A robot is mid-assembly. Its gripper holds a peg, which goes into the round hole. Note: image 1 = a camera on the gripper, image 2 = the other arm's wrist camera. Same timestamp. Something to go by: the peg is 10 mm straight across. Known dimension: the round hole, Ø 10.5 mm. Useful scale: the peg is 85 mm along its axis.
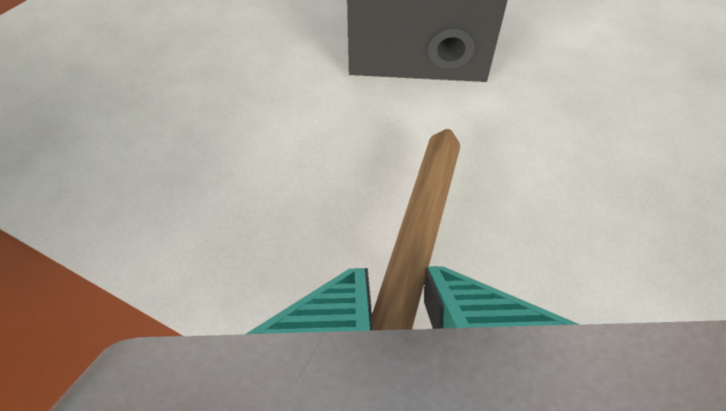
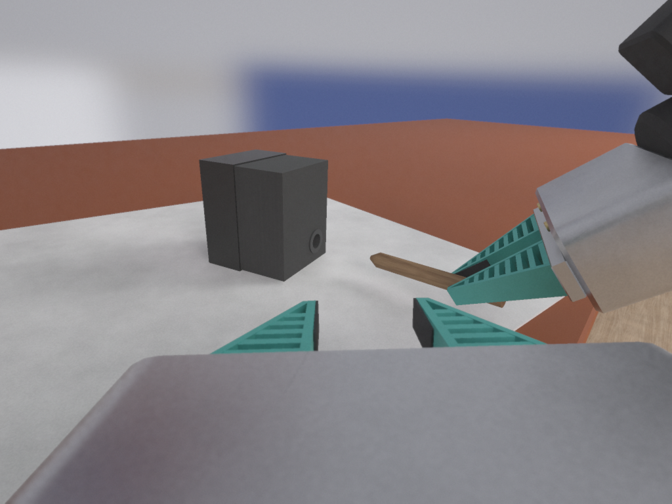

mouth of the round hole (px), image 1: [451, 49]
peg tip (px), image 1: [448, 132]
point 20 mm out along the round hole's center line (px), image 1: [453, 84]
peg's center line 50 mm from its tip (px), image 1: [410, 257]
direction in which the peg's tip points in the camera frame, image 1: [0.30, -0.74, 0.61]
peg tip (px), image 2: [371, 257]
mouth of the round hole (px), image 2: [316, 241]
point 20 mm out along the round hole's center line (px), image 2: [342, 246]
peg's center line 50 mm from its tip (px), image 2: [442, 279]
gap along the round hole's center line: 42.1 mm
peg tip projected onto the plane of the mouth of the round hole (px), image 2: [314, 244]
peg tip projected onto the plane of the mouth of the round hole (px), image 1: [444, 53]

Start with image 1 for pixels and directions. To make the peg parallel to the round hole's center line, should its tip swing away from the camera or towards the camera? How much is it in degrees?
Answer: towards, 4°

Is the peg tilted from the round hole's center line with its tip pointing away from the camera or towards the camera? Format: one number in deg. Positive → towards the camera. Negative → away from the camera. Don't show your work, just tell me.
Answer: -4

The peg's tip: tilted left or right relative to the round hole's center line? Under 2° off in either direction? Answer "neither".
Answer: right

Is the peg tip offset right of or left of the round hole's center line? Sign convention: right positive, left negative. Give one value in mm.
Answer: -2.5

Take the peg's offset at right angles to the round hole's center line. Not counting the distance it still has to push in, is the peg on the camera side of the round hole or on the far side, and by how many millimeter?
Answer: On the far side, 1.6 mm.

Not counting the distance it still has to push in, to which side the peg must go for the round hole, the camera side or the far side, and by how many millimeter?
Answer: To the camera side, 1.6 mm.

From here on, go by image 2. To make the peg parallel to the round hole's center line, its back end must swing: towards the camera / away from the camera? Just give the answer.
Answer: away
